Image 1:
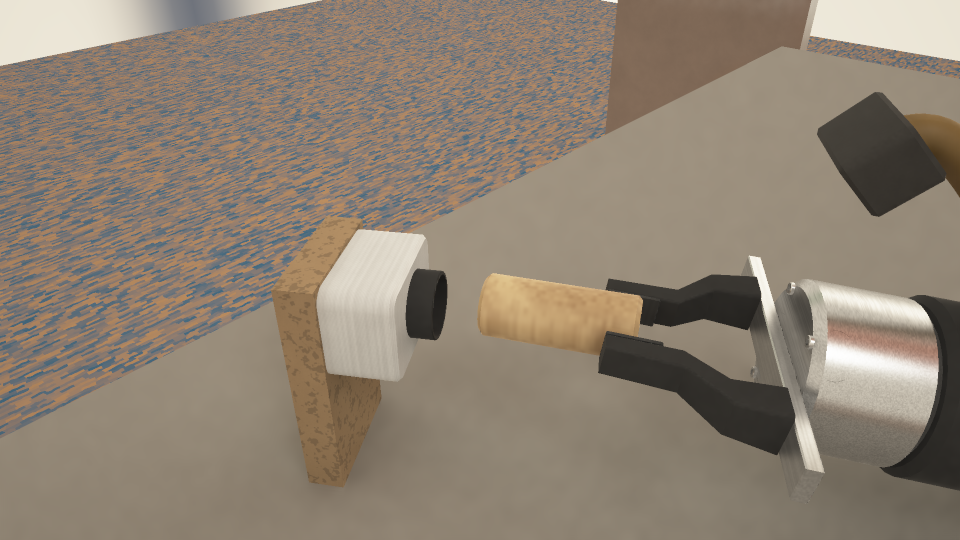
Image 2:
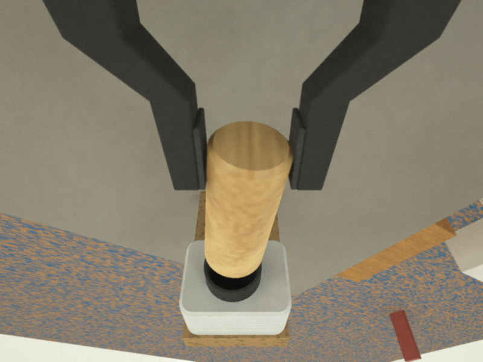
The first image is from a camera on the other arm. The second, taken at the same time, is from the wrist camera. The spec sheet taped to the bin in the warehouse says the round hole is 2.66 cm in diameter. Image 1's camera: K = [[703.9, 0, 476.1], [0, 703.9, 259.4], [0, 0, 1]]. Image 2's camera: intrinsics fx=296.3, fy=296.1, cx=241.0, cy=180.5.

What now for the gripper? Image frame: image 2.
Swing the gripped cylinder's tail end 6 degrees left, pivoting on its tip. Shift the gripped cylinder 0.7 mm left and 4.0 mm away from the camera. Then guide it straight in.
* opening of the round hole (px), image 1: [440, 305]
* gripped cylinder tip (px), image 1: [484, 303]
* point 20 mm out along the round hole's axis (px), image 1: [486, 310]
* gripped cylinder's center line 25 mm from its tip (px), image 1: [543, 313]
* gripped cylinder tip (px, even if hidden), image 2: [233, 252]
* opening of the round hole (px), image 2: [232, 264]
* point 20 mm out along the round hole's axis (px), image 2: [231, 243]
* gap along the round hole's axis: 19.4 mm
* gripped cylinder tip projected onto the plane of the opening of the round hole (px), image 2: [234, 271]
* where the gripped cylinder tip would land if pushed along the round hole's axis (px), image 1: [439, 299]
